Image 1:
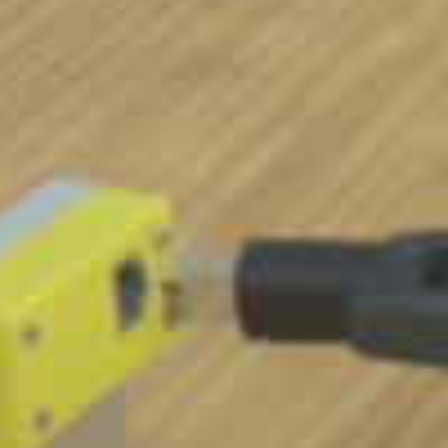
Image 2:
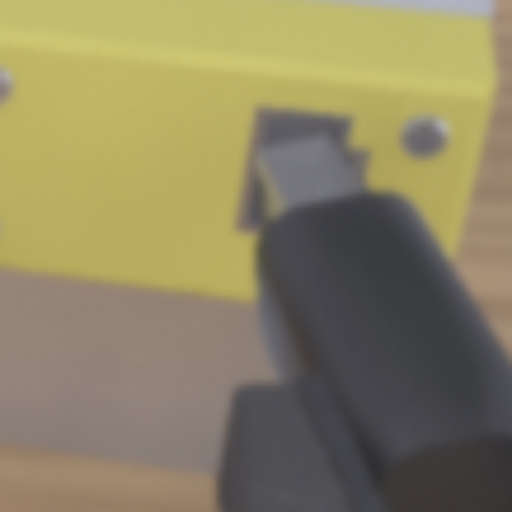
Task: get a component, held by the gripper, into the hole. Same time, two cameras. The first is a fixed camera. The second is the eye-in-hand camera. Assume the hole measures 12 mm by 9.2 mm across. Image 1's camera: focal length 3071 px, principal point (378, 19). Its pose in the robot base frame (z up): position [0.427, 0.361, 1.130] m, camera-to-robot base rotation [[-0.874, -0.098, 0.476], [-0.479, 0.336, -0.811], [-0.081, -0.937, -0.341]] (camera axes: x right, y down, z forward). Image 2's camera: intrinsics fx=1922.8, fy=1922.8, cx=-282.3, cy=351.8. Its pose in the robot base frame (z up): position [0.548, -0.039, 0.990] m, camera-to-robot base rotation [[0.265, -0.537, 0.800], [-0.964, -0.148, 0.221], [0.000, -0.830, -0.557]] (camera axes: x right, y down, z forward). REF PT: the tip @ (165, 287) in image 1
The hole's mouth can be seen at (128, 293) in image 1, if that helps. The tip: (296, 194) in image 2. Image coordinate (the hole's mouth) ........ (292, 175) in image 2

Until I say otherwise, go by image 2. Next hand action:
Tilt the component's tail end 15° left, pivoting on its tip. Roll it 14° clockwise, as seen from its tail end. Move the component 2.2 mm farther from the camera. Then push it straight in.
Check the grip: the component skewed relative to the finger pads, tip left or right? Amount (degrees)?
0°
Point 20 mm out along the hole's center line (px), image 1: (222, 309)
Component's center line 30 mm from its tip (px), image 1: (327, 291)
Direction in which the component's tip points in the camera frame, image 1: [-0.97, 0.00, 0.24]
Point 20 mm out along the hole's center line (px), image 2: (286, 278)
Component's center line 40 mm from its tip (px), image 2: (425, 445)
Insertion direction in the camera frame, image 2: [0.27, -0.54, 0.80]
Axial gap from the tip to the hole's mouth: 8.0 mm
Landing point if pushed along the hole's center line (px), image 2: (298, 155)
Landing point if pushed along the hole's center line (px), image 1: (127, 281)
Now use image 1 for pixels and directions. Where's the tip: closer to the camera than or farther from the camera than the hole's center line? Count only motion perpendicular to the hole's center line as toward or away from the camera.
Closer
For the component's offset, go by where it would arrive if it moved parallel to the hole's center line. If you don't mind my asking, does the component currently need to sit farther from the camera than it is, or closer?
farther
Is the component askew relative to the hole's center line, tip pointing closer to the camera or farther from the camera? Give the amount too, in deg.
Closer, 13°
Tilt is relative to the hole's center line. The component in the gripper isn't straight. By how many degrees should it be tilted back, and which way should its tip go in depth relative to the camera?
13°, tip away from the camera
